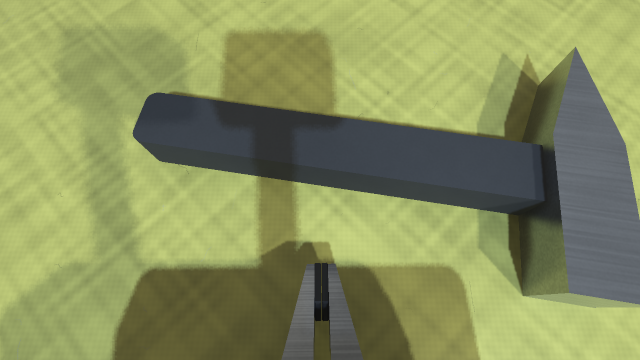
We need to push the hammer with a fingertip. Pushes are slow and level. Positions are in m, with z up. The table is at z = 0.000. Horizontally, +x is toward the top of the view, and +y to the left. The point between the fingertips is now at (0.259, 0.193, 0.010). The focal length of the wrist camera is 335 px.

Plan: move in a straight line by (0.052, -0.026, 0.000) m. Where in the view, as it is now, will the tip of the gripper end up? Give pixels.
(385, 138)

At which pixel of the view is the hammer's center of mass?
(545, 187)

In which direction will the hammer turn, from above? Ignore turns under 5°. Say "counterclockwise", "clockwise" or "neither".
clockwise
